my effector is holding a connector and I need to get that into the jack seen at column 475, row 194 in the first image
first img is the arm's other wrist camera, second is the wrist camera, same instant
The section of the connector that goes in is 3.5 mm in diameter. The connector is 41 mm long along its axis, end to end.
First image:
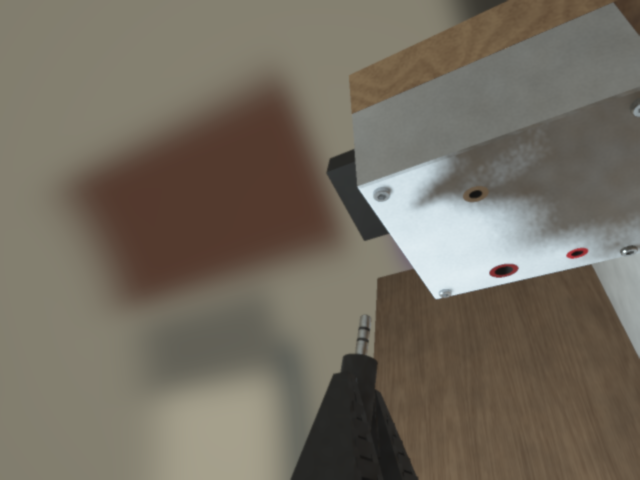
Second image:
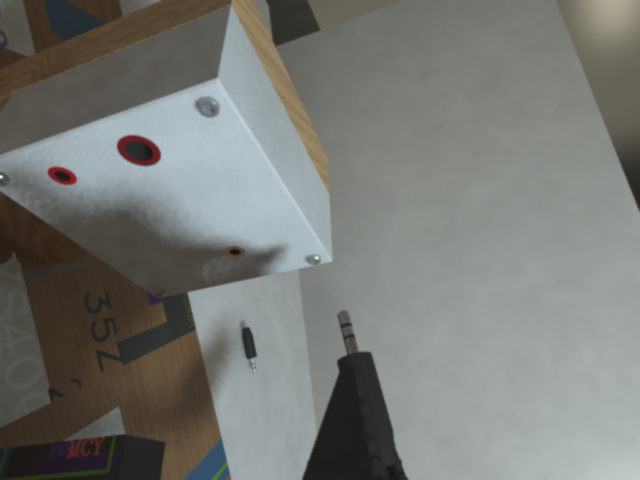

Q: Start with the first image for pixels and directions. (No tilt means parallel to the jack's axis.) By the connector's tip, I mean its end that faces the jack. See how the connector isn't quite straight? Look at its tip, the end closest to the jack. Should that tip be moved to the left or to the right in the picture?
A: Left
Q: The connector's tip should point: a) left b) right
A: a
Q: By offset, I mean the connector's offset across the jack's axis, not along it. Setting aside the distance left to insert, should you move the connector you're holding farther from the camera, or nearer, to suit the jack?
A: Nearer
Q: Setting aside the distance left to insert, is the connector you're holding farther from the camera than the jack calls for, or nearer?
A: Farther
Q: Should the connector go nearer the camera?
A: Yes
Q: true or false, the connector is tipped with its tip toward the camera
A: false
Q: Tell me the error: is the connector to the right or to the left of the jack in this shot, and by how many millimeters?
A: To the left, 38.0 millimeters
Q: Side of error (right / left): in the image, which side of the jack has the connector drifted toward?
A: Left
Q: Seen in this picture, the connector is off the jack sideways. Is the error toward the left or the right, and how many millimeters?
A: Toward the left, 38.0 mm
